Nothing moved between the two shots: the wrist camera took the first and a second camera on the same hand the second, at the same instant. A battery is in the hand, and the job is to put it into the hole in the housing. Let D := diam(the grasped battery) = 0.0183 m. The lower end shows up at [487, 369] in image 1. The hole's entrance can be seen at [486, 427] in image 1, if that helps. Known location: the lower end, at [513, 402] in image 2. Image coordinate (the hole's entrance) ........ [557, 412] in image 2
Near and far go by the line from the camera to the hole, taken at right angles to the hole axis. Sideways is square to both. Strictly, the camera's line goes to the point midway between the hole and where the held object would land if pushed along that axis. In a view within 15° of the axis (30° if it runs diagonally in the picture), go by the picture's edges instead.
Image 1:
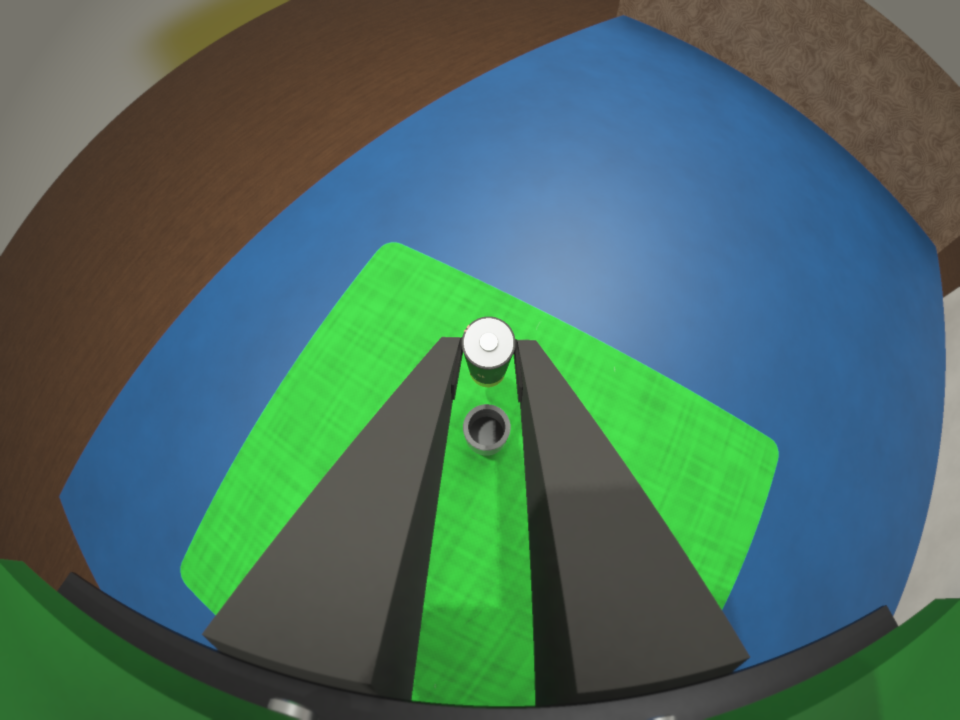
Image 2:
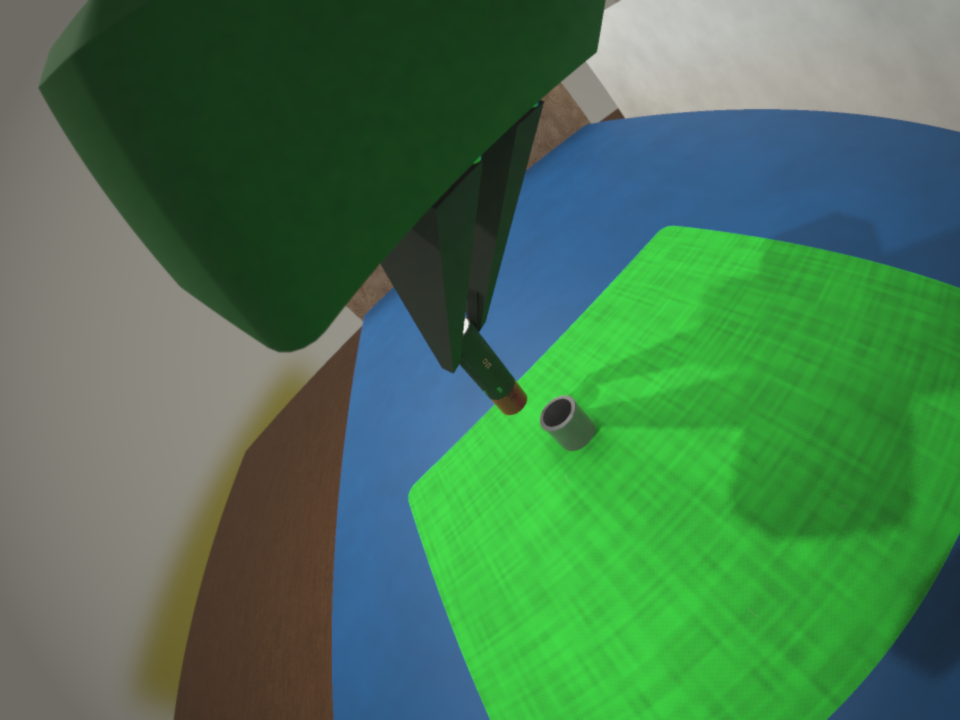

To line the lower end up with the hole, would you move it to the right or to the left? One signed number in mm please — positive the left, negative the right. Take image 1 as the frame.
0.5
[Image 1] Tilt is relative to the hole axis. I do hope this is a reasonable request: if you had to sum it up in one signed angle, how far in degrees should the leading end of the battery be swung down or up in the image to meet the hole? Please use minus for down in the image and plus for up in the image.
-11°
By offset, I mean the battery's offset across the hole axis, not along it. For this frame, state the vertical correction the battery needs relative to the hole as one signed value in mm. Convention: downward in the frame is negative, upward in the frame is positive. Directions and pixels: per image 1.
-27.6 mm
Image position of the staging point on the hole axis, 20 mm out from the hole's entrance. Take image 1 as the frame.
[487, 419]
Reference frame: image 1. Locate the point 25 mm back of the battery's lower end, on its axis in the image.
[487, 361]
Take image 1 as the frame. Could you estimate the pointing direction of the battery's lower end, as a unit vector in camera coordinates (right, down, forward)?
[0.01, 0.16, 0.99]
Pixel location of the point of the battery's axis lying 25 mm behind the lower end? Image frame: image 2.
[493, 378]
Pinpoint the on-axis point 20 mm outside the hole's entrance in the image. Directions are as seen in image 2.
[537, 391]
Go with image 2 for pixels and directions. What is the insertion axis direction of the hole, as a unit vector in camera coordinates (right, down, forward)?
[0.63, 0.62, 0.47]
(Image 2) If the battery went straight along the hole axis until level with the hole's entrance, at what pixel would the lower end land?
[522, 410]
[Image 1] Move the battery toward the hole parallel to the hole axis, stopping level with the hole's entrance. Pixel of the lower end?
[487, 374]
